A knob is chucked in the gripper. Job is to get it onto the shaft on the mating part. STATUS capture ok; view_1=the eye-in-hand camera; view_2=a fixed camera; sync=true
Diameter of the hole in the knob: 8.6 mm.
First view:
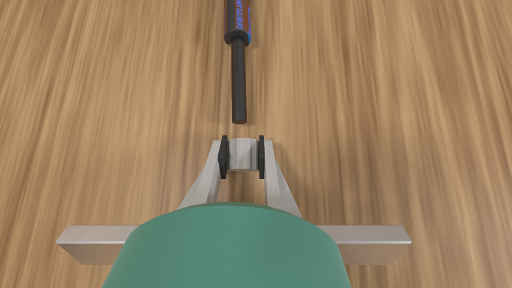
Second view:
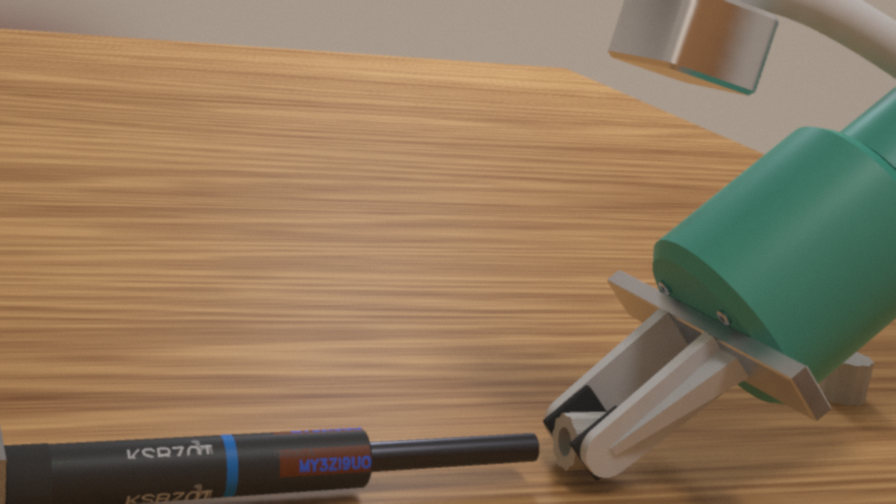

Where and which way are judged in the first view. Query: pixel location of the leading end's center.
(243, 141)
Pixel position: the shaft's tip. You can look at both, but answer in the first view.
(239, 121)
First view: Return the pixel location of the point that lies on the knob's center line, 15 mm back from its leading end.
(243, 170)
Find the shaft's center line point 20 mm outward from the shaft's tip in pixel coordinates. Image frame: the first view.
(240, 158)
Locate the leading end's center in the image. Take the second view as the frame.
(564, 441)
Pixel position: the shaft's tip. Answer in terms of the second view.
(533, 447)
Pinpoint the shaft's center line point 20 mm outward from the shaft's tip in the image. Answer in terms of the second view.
(594, 443)
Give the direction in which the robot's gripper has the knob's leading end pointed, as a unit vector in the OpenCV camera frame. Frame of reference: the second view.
[-0.94, -0.02, -0.35]
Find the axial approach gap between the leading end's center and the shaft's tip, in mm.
11.1 mm
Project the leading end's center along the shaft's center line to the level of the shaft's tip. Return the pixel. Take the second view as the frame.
(530, 443)
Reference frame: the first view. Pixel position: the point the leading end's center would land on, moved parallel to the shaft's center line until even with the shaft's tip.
(242, 121)
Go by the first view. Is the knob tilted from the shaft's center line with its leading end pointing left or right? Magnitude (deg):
Right, 2.1°
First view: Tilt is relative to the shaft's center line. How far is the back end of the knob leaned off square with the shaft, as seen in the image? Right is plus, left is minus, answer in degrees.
-2.1°
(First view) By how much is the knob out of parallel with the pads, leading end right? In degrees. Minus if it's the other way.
0.0
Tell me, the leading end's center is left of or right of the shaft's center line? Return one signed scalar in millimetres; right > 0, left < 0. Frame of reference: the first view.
1.9
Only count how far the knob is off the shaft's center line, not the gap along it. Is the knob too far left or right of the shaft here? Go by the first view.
right
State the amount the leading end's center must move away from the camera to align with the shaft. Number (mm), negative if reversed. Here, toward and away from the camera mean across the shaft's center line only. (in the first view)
0.5
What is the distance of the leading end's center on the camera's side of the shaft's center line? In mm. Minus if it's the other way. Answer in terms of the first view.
0.5
